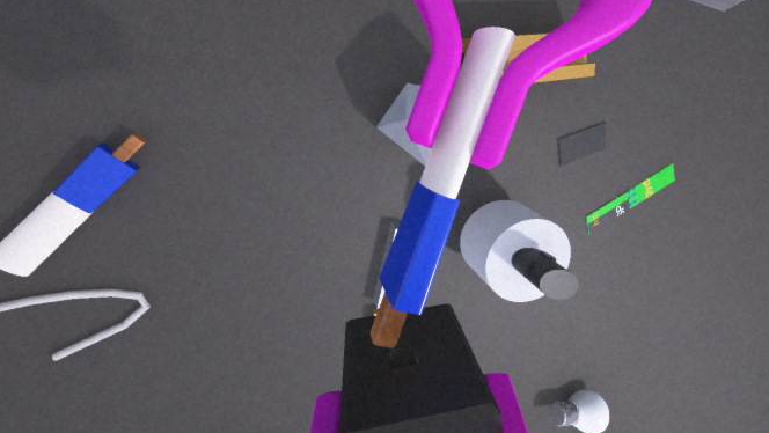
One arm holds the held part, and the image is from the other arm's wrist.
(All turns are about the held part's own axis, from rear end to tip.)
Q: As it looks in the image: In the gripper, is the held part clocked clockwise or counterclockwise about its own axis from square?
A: Counterclockwise
